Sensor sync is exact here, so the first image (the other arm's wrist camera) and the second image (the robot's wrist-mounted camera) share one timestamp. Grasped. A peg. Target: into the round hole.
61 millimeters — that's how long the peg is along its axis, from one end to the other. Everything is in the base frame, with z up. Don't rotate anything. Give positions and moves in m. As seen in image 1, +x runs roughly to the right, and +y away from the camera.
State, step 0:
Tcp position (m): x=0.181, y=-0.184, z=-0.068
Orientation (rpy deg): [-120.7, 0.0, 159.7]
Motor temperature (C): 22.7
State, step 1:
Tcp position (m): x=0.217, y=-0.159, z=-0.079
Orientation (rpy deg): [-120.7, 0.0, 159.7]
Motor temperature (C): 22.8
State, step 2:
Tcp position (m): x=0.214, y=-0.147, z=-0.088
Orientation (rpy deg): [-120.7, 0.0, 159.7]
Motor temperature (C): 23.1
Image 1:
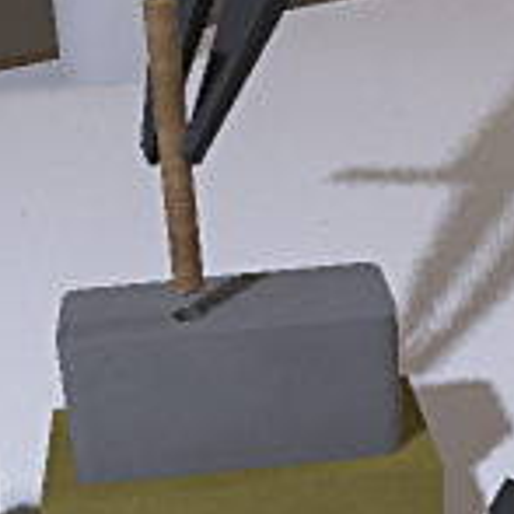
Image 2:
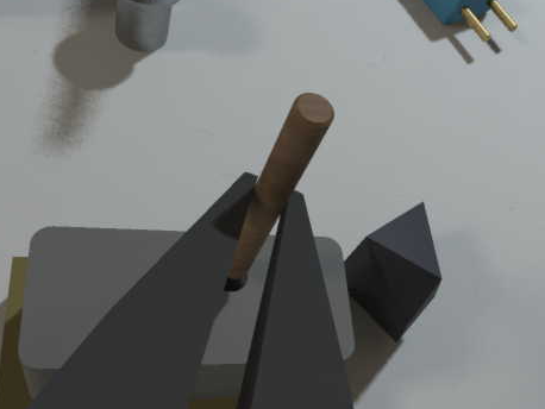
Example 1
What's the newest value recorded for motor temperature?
23.1 C

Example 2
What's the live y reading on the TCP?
-0.147 m

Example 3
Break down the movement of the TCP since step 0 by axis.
x=0.033, y=0.037, z=-0.020
